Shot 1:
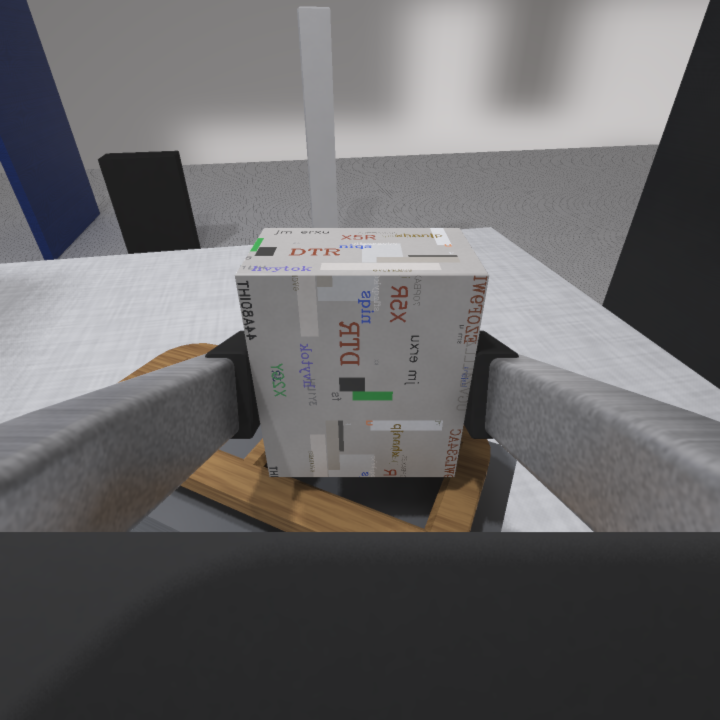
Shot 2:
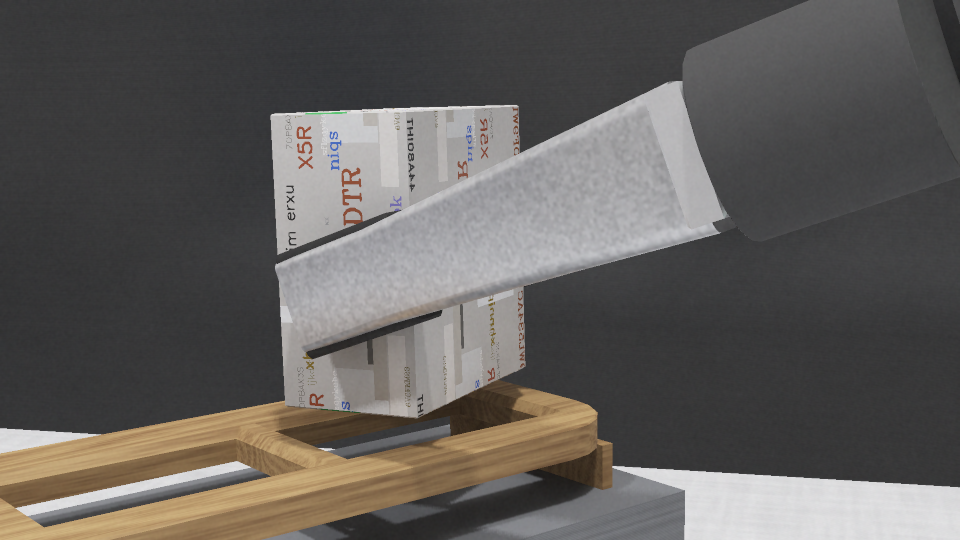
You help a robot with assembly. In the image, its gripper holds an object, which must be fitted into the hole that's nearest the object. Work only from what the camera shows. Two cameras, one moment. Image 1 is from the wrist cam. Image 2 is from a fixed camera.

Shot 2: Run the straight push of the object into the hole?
Not yet. Twist the object 25° clockwise, as seen from its top. Then guide it straight in.
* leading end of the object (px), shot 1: [362, 438]
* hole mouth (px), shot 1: [361, 453]
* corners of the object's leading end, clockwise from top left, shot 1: [285, 406], [438, 406], [454, 477], [269, 477]
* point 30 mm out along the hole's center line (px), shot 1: [360, 375]
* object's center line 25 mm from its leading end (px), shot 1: [362, 370]
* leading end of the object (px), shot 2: [411, 386]
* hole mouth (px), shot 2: [410, 417]
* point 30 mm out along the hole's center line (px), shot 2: [407, 278]
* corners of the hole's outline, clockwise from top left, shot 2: [267, 423], [459, 385], [549, 410], [350, 455]
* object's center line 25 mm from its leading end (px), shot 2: [407, 269]
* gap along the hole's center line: 6.7 mm
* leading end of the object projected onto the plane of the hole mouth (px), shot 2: [412, 417]
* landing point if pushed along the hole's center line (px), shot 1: [362, 454]
